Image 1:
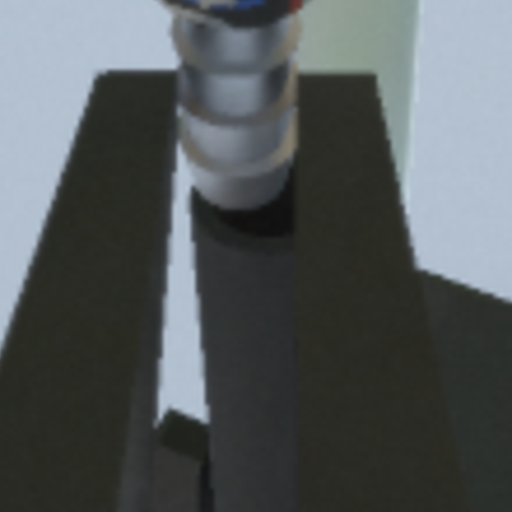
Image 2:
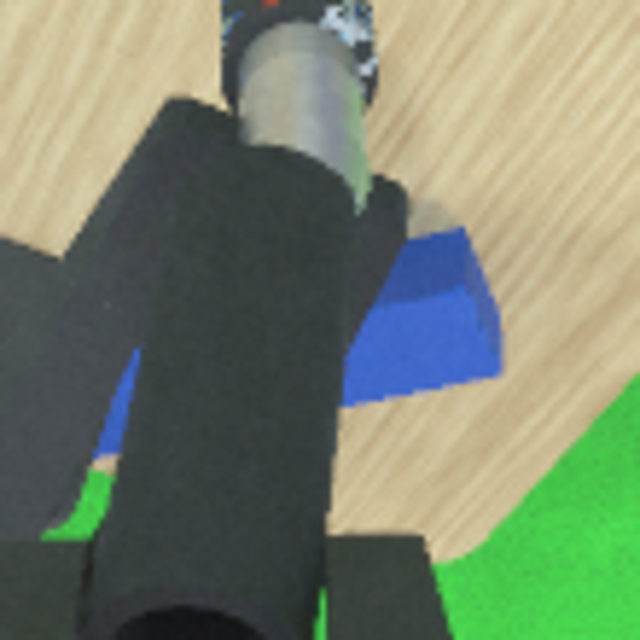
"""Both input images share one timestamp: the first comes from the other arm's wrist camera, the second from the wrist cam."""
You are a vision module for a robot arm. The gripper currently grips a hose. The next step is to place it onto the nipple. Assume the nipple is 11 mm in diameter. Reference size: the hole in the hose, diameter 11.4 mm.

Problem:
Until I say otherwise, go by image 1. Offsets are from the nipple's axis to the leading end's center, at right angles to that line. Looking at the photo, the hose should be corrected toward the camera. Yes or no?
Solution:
No

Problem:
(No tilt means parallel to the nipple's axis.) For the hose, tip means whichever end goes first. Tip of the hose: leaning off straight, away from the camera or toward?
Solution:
Away

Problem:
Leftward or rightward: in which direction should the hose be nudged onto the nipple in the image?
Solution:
Leftward

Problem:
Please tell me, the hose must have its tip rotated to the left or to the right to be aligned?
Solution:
To the right.

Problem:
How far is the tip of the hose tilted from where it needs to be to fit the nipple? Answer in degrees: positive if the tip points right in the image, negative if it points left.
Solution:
-1.7°
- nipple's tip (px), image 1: [239, 172]
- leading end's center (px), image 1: [271, 194]
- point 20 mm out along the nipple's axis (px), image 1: [243, 299]
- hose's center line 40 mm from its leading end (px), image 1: [285, 481]
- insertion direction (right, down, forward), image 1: [0.00, -0.70, -0.72]
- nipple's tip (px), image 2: [305, 211]
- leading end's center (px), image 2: [266, 220]
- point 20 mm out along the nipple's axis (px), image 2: [312, 339]
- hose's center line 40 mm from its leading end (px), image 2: [208, 575]
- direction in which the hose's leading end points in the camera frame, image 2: [0.09, -0.67, 0.73]
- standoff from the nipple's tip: 1.4 mm
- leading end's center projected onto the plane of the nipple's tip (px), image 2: [266, 212]
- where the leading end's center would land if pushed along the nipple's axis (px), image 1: [271, 185]

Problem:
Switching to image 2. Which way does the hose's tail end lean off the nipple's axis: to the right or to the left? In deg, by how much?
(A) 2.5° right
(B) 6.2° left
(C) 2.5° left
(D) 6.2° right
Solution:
B

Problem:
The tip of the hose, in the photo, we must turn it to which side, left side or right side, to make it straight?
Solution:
left
